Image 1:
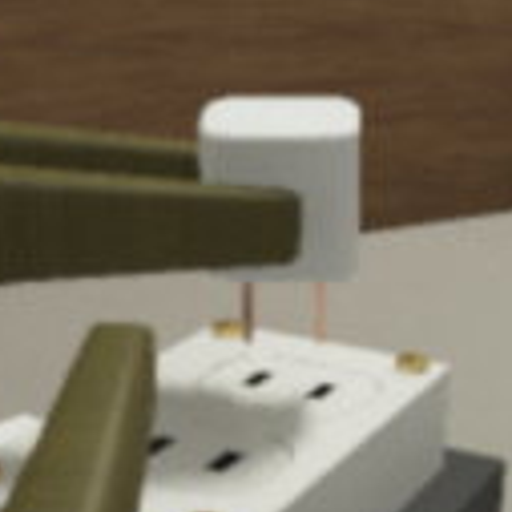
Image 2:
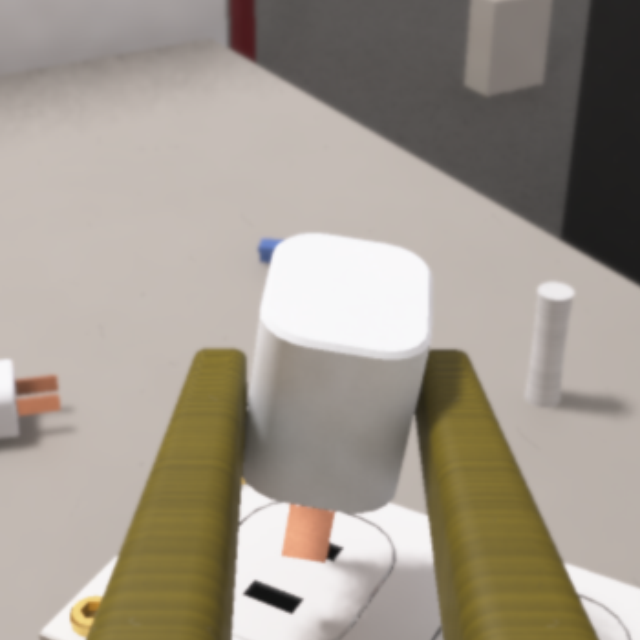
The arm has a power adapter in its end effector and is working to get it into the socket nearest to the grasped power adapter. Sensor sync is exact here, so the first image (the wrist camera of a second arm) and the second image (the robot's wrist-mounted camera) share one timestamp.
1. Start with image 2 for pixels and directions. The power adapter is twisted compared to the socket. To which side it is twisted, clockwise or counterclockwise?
Counterclockwise
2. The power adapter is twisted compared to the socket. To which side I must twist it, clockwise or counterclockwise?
Clockwise
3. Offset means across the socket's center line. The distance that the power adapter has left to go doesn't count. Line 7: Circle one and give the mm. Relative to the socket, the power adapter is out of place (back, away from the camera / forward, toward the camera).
Forward, toward the camera, 1 mm
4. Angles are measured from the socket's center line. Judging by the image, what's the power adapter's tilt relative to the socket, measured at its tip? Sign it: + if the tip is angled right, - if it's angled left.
-7.1°
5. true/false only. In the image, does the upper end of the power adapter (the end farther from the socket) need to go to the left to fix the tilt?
true
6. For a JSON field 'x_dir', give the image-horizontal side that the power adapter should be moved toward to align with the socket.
left
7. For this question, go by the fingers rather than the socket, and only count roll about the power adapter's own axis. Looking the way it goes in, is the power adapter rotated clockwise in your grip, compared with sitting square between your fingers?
Yes
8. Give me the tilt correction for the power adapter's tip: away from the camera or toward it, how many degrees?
Toward the camera, 3.5°
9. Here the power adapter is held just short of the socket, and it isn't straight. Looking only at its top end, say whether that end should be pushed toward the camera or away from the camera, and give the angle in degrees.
Away from the camera, 3.5°
